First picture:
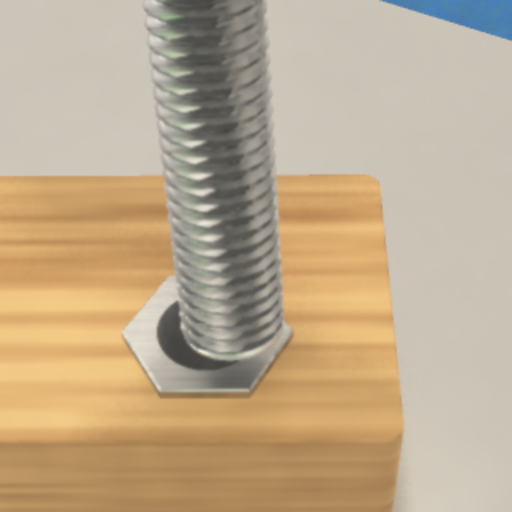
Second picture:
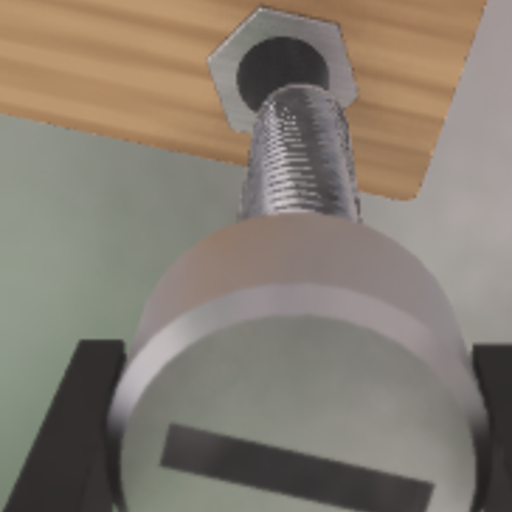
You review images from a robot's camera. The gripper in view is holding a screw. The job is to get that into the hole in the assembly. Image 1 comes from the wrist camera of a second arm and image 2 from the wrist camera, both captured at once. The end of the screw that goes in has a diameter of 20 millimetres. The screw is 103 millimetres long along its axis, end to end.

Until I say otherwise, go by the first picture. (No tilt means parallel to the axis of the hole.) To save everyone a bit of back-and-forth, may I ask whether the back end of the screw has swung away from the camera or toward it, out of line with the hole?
Away

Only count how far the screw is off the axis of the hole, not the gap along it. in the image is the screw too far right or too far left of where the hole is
too far right

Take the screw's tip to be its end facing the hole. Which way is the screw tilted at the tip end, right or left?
Right

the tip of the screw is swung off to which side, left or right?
right

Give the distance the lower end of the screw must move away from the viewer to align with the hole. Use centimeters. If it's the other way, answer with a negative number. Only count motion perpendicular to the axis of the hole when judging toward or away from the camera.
0.63

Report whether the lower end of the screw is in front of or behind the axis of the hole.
In front
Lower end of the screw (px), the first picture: (233, 328)
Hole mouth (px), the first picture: (207, 330)
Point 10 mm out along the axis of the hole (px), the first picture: (205, 297)
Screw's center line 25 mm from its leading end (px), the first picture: (224, 222)
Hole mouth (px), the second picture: (283, 79)
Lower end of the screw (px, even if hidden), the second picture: (301, 126)
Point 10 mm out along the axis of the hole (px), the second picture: (282, 101)
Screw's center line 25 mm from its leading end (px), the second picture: (300, 171)
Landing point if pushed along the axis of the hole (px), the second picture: (301, 109)
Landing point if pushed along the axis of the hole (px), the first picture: (234, 353)

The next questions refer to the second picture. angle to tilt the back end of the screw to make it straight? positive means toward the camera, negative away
-10°

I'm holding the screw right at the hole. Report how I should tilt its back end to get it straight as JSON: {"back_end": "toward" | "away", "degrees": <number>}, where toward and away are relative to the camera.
{"back_end": "away", "degrees": 10}
